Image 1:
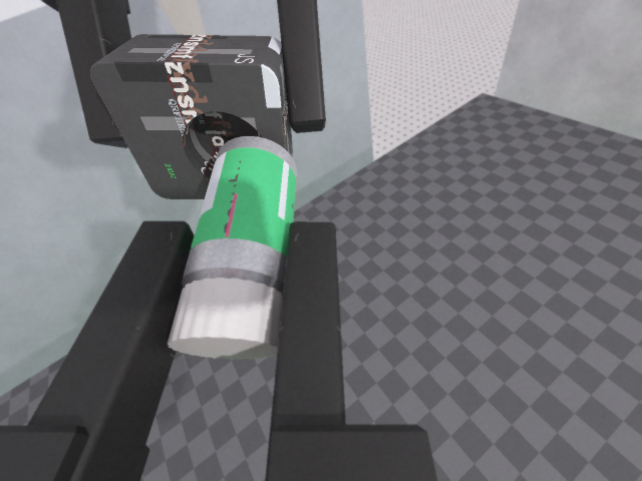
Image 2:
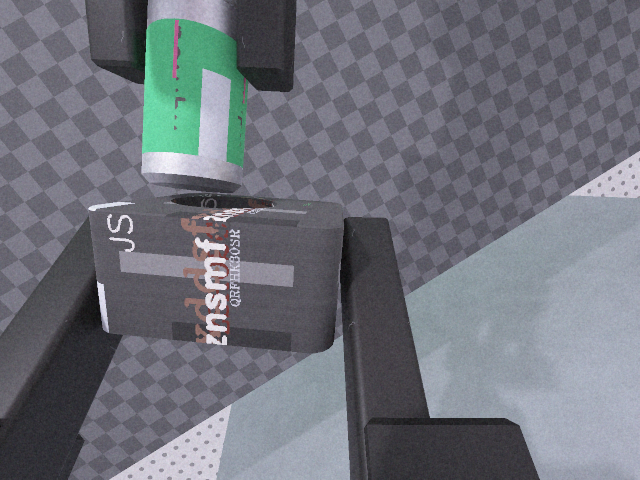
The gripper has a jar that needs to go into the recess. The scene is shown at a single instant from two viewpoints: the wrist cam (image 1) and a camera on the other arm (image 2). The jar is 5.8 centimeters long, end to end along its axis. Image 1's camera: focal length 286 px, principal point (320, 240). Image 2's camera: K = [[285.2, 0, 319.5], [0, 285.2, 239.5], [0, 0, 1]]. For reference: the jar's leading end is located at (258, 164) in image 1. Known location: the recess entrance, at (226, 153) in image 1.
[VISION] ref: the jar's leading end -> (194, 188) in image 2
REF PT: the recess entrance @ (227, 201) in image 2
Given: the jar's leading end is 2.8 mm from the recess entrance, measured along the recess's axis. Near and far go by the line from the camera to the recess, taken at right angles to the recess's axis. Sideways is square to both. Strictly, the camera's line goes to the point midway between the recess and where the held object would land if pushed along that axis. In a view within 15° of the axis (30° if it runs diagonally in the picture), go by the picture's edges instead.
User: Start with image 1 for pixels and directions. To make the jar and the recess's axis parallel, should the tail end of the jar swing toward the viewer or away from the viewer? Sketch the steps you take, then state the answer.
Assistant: Leading end at (258, 164)
50 mm back along its center line: (232, 314)
If it were straight, that would be at (225, 300)
The difference has a component of 16.1 px away from the viewer
At about 2.16 px/mm, that's 16.1 / 2.16 = 7.5 mm
Its tail end leans asin(7.5 / 50) = 9° that way, so its leading end points toward the viewer
Final answer: Toward
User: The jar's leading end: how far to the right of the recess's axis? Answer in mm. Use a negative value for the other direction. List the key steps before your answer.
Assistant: Leading end at (258, 164), recess at (226, 153)
Gap along the axis ≈ 2.8 mm
Pushed straight in, it lands at (259, 159)
Its miss has a component of 33.1 px to the right
Scale that way ≈ 3.21 px/mm
Offset = 33.1 / 3.21 = 10.3 mm
Final answer: 10.3
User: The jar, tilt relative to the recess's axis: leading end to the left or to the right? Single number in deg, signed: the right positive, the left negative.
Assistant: -4
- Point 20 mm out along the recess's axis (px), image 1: (211, 192)
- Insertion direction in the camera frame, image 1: [0.00, -0.75, 0.66]
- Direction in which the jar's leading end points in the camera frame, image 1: [0.00, -0.85, 0.53]
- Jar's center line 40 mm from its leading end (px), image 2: (201, 38)
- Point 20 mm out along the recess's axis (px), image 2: (226, 123)
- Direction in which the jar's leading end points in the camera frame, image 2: [-0.08, 0.99, 0.07]
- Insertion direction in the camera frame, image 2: [-0.07, 0.97, 0.23]
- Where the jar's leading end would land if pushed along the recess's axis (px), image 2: (194, 198)
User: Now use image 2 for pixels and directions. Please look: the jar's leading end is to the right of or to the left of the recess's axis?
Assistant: Left
